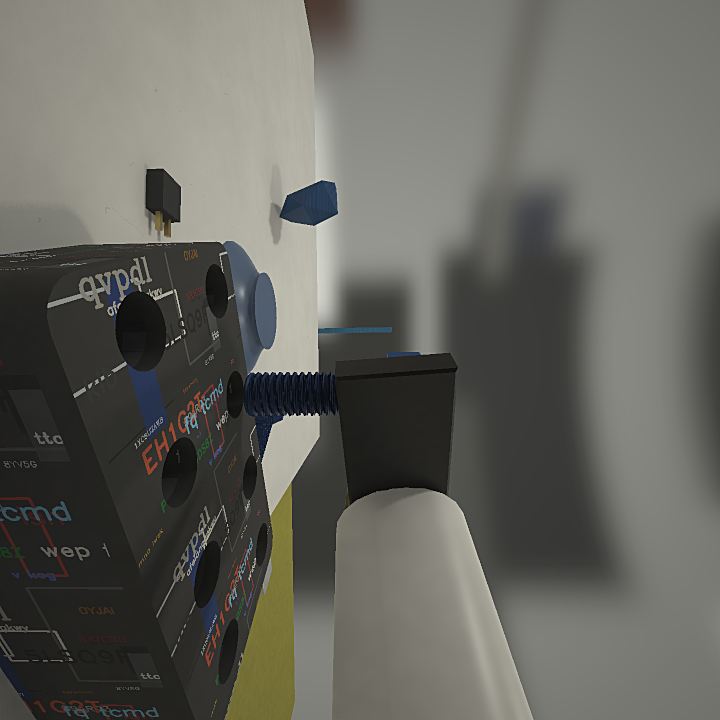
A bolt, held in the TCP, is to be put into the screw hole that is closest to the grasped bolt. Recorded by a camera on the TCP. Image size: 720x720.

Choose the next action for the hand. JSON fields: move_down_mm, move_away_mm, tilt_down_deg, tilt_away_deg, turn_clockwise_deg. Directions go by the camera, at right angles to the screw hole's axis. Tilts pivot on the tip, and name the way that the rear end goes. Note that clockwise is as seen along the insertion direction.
{"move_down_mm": 0.0, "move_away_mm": 0.0, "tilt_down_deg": 0, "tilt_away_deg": 0, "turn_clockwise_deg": 0}
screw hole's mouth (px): [235, 394]
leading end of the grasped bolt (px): [250, 394]
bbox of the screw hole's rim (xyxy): [226, 370, 244, 418]
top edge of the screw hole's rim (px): [236, 370]
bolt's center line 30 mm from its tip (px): [318, 393]
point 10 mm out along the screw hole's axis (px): [258, 394]
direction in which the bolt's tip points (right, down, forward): [-1.00, 0.01, 0.02]
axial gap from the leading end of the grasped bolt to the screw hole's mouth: 7 mm
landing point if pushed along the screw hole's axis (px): [235, 394]
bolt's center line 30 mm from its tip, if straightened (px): [318, 393]
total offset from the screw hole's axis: 0 mm
